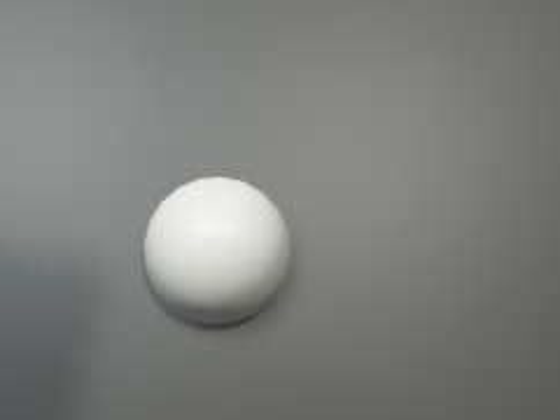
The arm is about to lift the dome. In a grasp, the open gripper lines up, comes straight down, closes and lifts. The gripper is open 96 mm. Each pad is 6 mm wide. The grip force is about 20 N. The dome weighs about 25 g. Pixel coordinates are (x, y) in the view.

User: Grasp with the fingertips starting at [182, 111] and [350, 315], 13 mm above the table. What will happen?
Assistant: It slips out as the fingers close.
